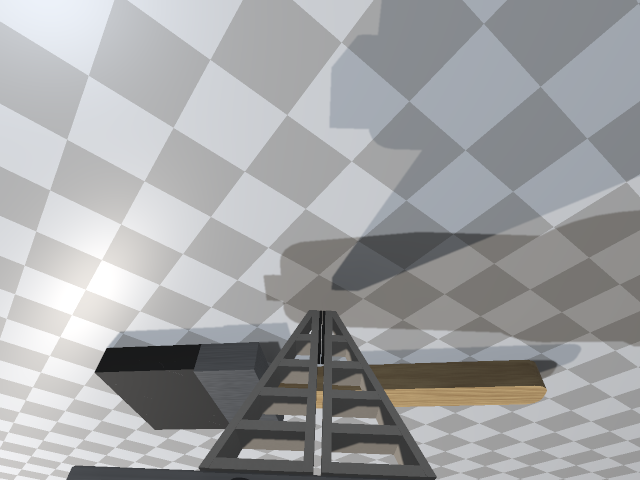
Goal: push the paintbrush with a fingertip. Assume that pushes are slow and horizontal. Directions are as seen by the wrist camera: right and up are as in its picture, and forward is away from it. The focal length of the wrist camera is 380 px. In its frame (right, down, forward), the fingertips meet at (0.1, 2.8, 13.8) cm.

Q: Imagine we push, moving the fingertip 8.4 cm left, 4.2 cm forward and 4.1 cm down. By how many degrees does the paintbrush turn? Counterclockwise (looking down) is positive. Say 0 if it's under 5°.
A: 12

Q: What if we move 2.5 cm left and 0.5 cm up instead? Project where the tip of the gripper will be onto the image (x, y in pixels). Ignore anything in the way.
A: (254, 301)

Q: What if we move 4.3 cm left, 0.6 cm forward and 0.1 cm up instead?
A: (208, 310)

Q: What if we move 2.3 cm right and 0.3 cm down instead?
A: (385, 324)
